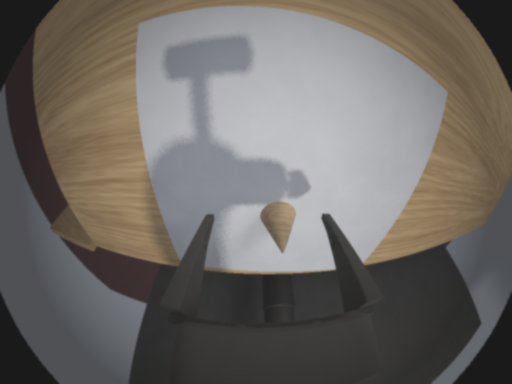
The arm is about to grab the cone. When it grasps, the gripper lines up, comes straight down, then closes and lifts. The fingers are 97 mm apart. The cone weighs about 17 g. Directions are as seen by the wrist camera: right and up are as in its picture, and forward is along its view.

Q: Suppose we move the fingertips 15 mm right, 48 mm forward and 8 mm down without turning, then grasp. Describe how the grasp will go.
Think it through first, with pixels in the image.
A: Open fingertips: (237, 217) and (318, 216)
Their height above the table: 6 mm
Way in: clear.
The fingers overlap it by 48 mm from their tips.
Width at the pads: 38 mm
Once gripped, the pads press on it about 20° from head-on.
Weight: about 17 g
Center of mass: (279, 224), 3 mm horizontally from the middle of where it's gripped
The pads can hold that.
Answer: It's held firmly, and lifts cleanly.

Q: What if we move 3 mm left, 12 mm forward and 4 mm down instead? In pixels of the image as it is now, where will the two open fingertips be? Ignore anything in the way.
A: (214, 218) and (314, 217)
